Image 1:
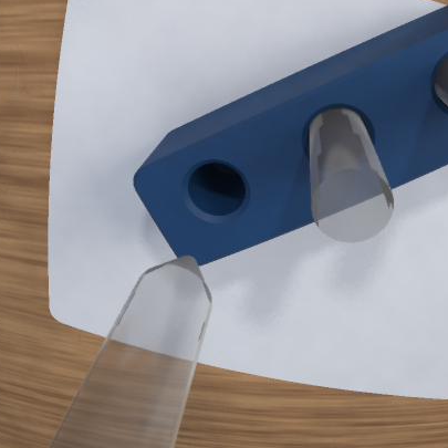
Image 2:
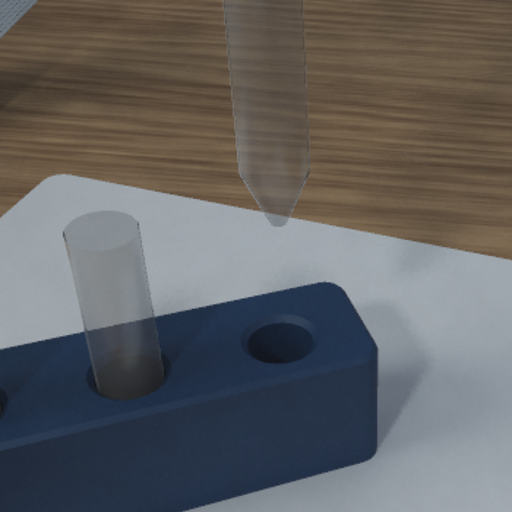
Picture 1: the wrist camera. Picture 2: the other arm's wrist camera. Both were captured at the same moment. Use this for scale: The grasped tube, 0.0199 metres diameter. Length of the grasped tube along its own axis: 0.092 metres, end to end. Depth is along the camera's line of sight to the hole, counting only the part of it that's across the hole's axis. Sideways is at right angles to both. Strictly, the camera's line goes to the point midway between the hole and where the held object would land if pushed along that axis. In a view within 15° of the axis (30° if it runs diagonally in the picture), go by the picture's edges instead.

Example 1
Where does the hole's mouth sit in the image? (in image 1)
x=215, y=192

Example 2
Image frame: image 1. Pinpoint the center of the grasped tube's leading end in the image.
x=188, y=262

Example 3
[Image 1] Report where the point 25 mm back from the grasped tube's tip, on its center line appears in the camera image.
x=166, y=314

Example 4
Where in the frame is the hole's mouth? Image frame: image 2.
x=280, y=338

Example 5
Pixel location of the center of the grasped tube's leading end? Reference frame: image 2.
x=278, y=221

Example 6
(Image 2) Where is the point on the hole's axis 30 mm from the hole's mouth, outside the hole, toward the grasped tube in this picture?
x=274, y=260

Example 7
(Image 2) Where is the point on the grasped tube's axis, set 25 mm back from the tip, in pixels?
x=273, y=147

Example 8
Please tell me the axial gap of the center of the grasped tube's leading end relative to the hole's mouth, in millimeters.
41.7

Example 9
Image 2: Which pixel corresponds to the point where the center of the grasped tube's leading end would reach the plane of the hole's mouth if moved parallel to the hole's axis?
x=285, y=332

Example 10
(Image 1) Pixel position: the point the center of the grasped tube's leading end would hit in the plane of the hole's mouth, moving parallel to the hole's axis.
x=212, y=199

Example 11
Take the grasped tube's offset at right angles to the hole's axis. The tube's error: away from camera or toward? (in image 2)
Away from the camera.

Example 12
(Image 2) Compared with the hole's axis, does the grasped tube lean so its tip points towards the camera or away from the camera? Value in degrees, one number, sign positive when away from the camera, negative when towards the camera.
2

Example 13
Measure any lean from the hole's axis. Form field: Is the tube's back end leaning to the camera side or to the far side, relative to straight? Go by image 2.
The back end leans 2° to the camera side.

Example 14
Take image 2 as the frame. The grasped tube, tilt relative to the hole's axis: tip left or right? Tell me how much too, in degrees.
0°

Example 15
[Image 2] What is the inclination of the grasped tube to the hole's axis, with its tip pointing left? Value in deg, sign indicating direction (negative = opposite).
0
